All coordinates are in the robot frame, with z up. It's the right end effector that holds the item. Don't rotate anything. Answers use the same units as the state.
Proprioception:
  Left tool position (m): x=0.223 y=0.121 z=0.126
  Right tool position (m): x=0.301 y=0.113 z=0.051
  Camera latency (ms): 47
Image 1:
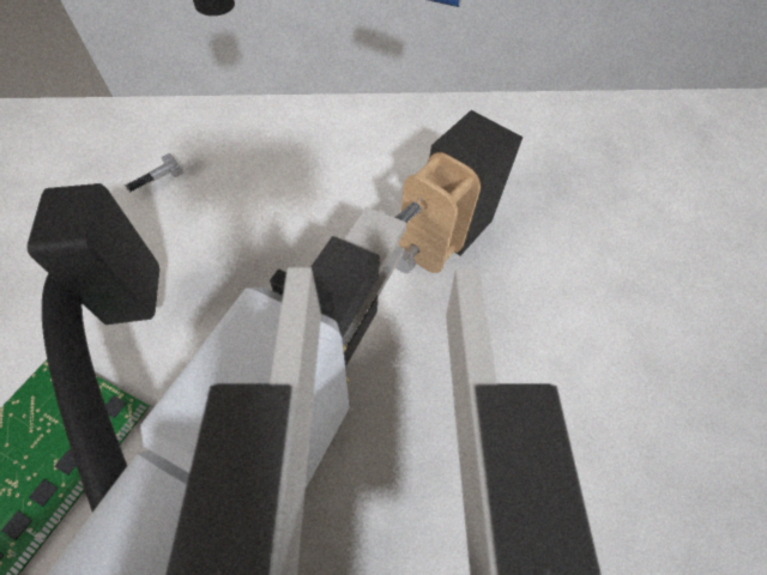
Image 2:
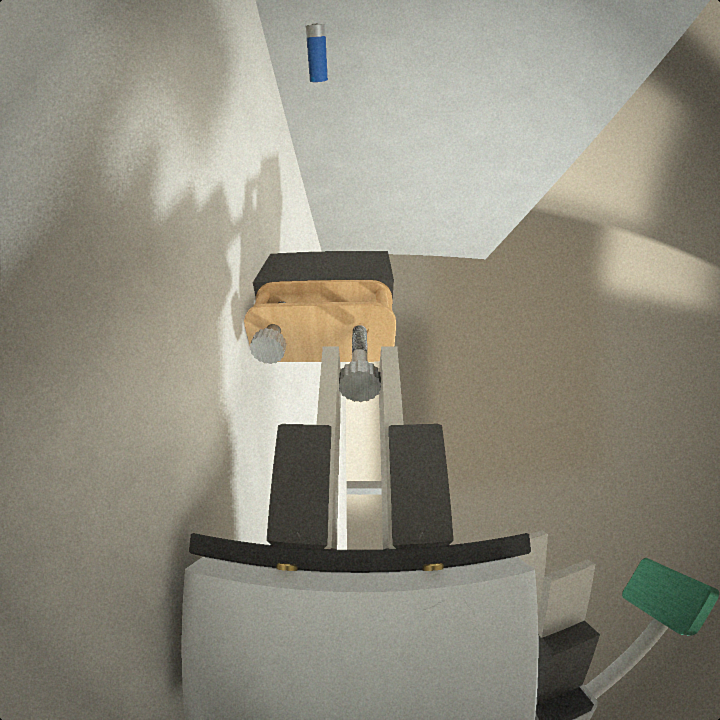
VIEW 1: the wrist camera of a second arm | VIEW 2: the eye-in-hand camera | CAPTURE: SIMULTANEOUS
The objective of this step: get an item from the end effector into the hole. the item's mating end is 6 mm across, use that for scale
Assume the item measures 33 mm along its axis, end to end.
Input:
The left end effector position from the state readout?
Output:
x=0.223 y=0.121 z=0.126

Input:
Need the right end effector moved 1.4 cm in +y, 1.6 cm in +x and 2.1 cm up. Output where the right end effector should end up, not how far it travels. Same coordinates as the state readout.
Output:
x=0.317 y=0.127 z=0.072
